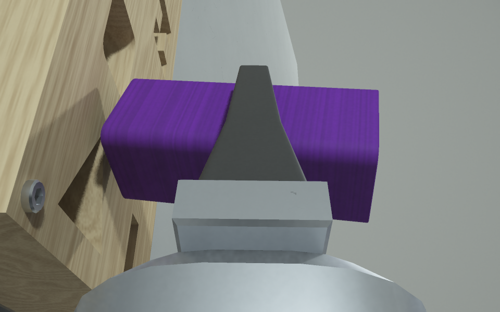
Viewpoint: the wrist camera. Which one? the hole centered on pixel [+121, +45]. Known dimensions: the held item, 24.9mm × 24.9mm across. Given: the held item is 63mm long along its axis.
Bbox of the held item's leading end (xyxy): [96, 73, 155, 204]
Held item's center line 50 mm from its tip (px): (318, 152)
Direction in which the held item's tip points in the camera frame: [-0.98, -0.08, 0.19]
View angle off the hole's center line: 75°
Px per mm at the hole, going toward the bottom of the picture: 3.5
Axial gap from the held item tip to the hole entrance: 5.9 mm
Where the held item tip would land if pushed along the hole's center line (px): (108, 138)
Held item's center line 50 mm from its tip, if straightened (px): (317, 140)
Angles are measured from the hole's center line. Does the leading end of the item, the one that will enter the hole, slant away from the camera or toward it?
away
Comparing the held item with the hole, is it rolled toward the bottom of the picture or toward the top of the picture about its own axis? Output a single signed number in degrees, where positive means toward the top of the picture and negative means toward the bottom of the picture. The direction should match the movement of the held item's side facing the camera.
16
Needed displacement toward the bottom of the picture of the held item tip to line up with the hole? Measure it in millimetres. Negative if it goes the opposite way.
-25.8
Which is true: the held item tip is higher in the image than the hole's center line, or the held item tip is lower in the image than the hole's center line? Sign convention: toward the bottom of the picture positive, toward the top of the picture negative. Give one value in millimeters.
25.8
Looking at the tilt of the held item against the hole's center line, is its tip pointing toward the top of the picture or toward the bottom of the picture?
Up
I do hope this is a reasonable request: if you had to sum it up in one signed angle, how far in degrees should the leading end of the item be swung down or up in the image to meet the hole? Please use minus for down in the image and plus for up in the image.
-2°
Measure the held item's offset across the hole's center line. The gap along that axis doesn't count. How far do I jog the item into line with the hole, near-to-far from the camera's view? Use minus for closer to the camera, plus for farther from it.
+14.8 mm
